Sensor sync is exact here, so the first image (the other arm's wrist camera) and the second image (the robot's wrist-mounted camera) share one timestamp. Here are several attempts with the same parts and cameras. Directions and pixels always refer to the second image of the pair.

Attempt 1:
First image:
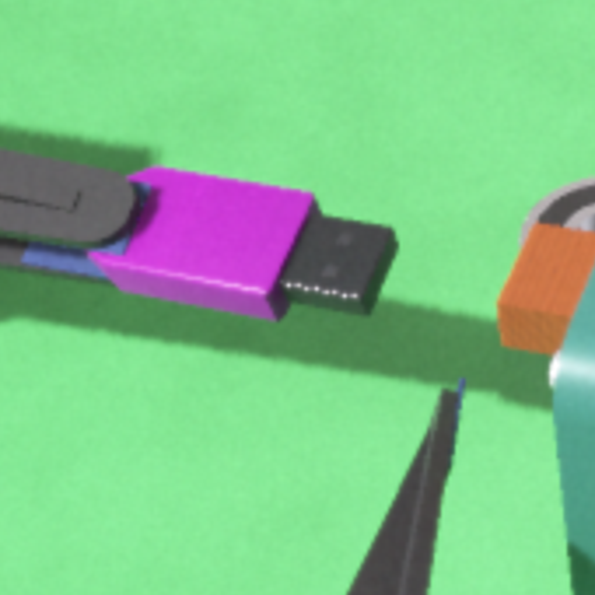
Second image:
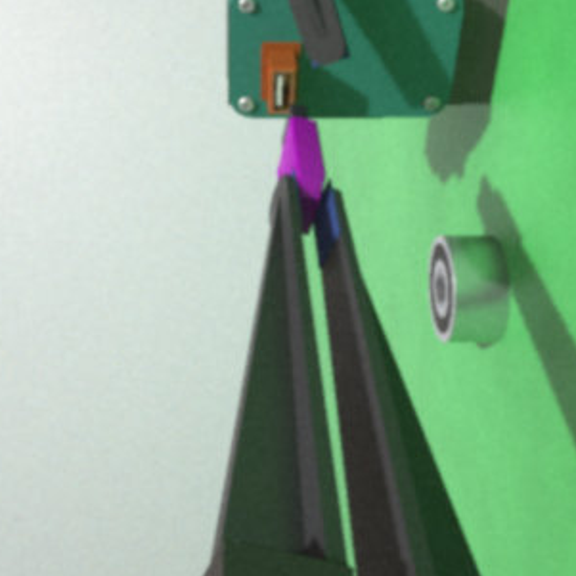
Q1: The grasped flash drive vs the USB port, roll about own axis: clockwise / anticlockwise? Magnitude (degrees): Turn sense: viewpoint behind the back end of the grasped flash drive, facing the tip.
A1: 11° clockwise
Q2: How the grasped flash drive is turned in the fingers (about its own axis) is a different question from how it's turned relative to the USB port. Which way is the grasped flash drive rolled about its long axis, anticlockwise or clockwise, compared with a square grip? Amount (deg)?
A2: 8° anticlockwise
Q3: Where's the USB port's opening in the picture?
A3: [282, 92]
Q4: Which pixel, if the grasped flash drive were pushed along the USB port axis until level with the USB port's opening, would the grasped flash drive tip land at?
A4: [289, 91]

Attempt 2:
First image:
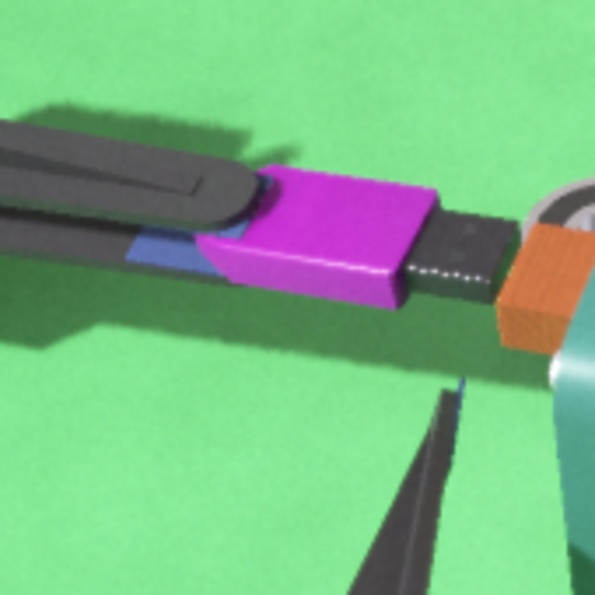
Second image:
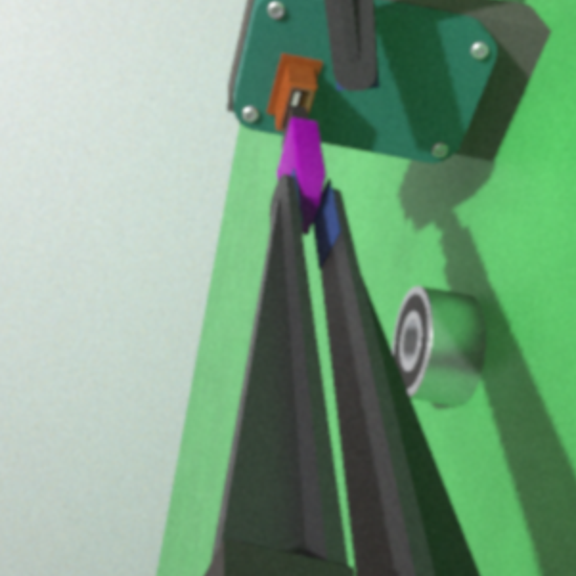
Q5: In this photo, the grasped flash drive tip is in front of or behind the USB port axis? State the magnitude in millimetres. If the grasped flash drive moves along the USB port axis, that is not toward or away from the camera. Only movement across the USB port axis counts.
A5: 3.2 mm behind
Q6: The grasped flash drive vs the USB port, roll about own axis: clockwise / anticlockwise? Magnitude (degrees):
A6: 0°
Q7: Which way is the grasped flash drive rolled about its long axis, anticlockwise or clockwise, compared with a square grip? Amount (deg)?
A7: 8° anticlockwise
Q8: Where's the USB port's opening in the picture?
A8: [296, 110]
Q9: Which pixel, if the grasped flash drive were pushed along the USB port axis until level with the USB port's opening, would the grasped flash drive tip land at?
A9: [293, 120]

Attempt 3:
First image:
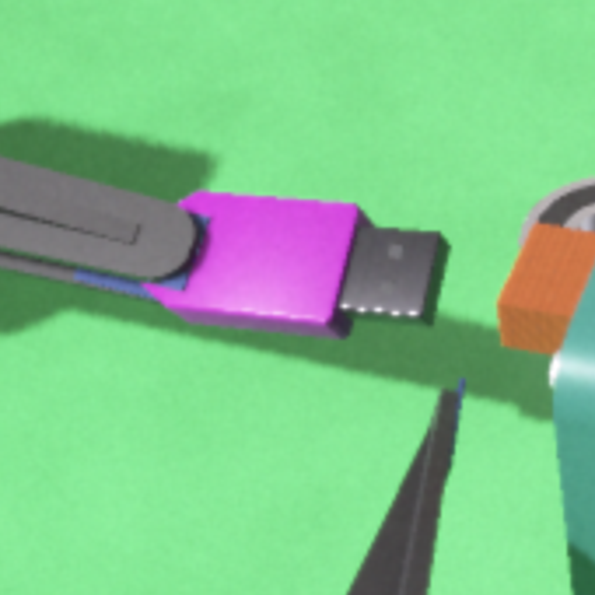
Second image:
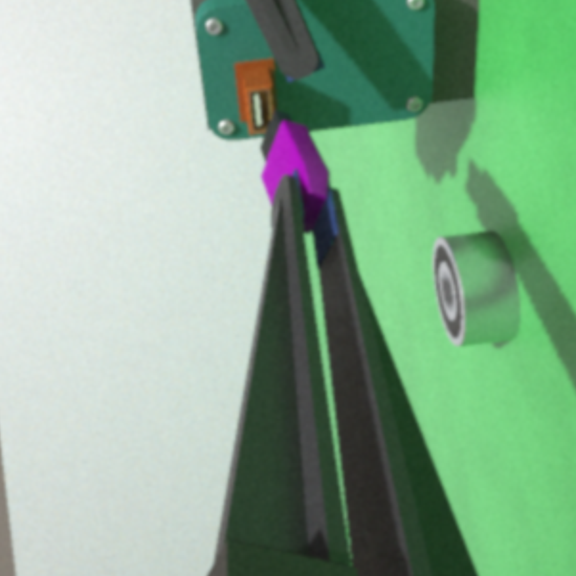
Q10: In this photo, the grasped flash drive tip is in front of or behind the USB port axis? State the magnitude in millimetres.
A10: 0.8 mm behind
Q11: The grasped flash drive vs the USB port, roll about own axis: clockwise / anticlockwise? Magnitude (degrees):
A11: 25° clockwise
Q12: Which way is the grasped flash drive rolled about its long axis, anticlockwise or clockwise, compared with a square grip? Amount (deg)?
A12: 0°
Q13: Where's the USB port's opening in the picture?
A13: [260, 111]
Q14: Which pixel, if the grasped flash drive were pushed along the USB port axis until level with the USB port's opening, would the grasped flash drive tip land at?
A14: [269, 111]

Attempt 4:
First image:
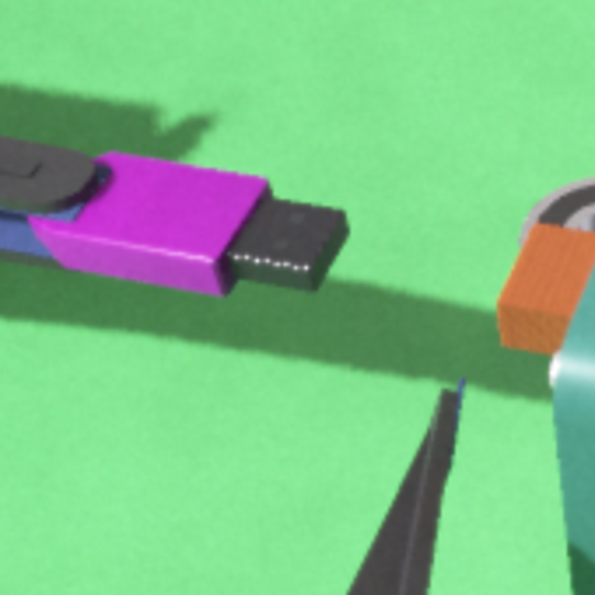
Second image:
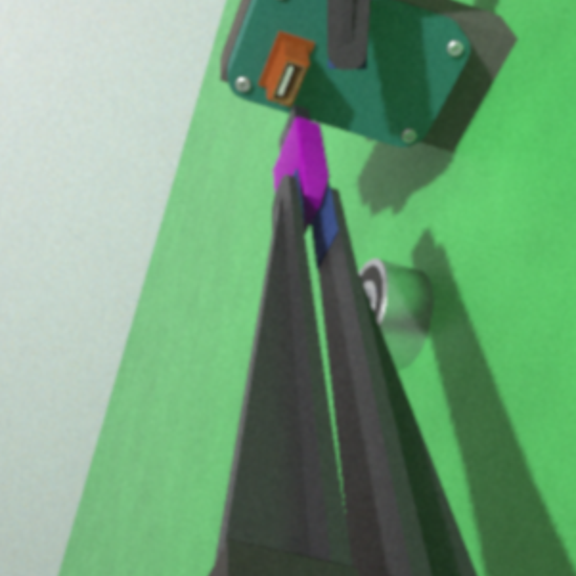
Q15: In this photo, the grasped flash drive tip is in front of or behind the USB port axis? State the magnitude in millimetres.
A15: 0.0 mm
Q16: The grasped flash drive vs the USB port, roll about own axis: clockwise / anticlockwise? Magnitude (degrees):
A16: 0°
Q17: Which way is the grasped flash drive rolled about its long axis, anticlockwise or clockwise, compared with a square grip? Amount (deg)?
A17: 0°
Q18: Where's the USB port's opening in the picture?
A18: [288, 82]
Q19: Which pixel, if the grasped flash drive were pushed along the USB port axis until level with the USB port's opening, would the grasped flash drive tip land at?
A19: [288, 82]

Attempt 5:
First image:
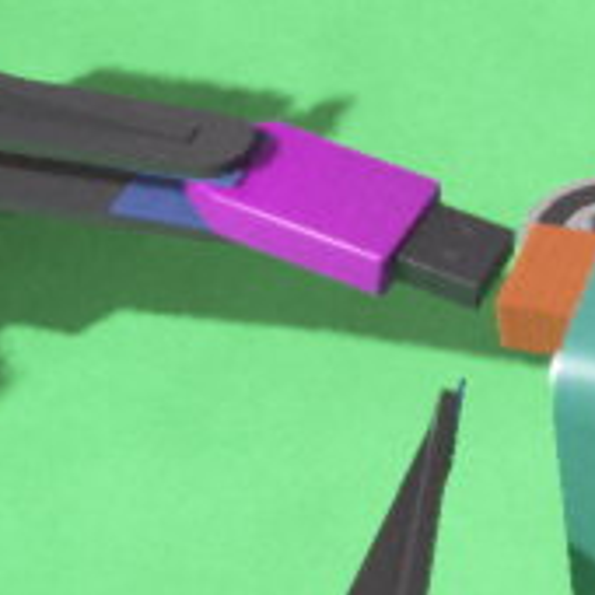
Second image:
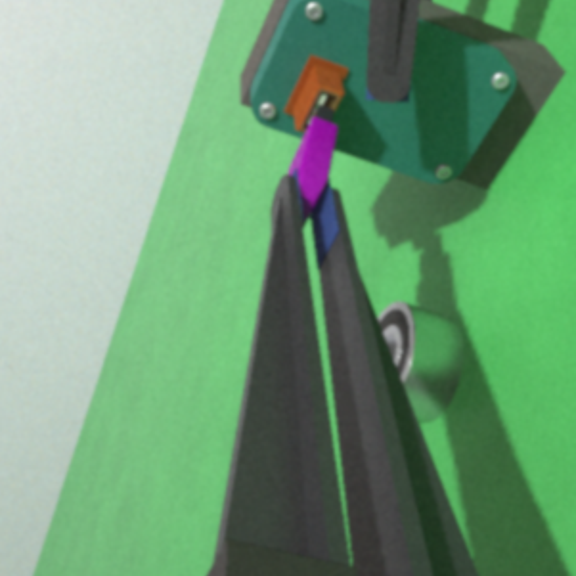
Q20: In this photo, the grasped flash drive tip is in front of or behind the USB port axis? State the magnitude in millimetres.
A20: 1.6 mm behind
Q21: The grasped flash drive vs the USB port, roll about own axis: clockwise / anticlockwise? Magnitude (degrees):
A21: 2° anticlockwise
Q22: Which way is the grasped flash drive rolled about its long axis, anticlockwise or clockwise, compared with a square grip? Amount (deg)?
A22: 0°
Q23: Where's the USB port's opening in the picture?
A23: [319, 112]
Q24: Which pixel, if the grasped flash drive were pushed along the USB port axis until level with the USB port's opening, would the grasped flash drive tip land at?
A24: [317, 118]

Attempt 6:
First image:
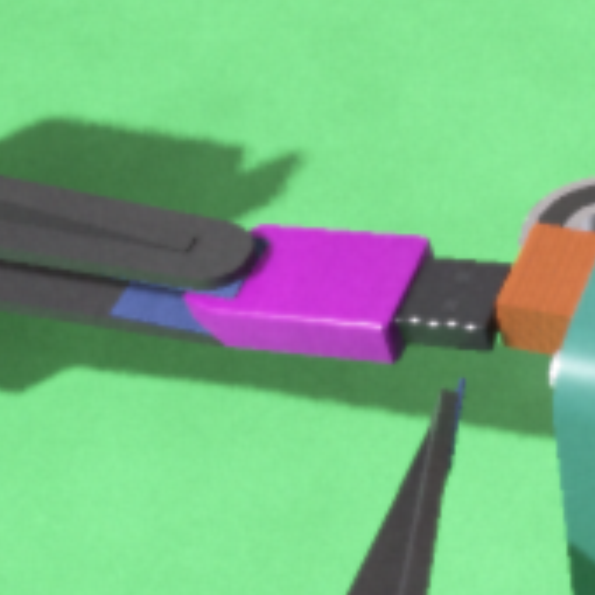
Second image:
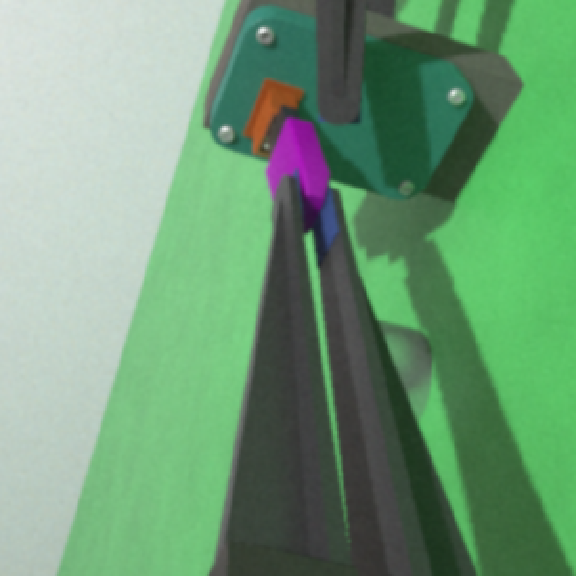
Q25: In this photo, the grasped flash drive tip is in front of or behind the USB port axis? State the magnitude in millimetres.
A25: 3.5 mm in front
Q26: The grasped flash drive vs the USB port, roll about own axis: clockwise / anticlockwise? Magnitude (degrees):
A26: 0°
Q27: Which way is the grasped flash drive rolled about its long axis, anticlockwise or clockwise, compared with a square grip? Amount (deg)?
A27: 0°
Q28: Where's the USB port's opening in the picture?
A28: [274, 136]
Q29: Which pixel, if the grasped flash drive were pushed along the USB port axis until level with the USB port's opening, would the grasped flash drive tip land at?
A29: [281, 124]
